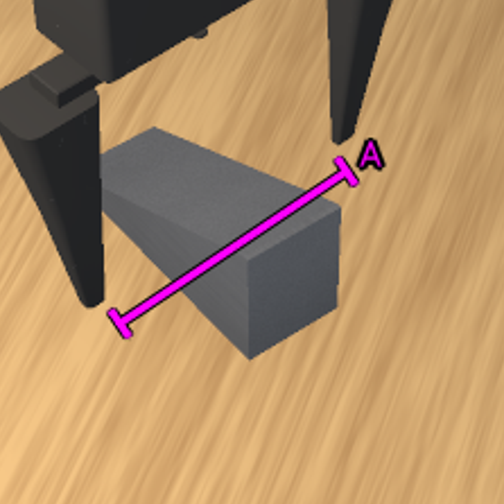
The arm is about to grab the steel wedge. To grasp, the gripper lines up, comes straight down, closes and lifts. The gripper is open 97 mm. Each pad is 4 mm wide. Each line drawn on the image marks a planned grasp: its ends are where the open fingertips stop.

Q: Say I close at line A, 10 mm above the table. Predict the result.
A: It's held firmly, and lifts cleanly.
